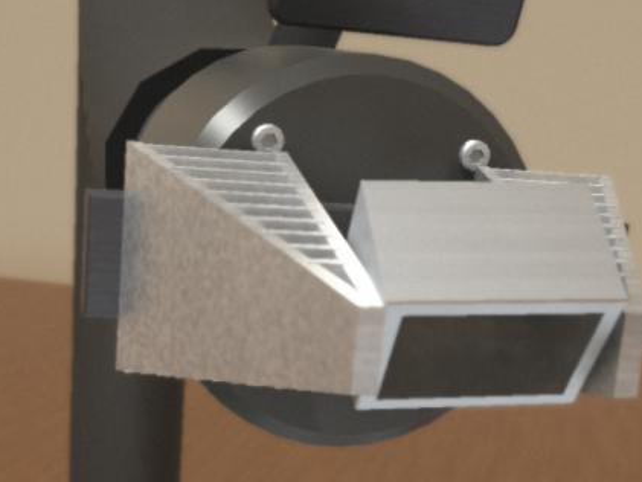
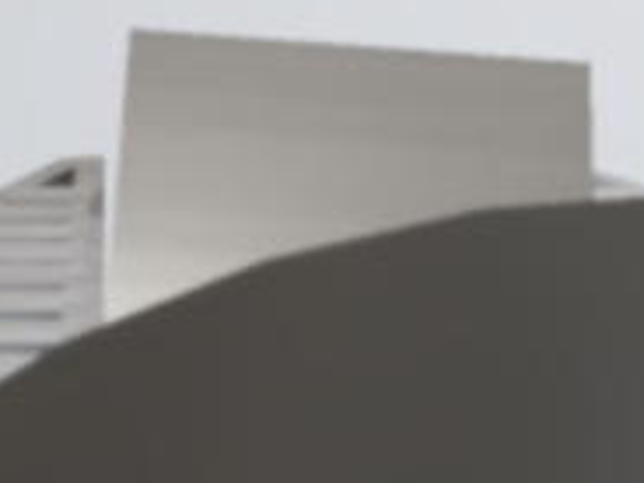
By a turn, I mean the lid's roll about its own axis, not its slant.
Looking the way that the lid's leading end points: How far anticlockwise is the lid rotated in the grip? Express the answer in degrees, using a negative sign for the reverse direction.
-5
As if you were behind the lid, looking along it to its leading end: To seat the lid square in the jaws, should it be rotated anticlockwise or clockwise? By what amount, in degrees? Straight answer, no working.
5 degrees anticlockwise
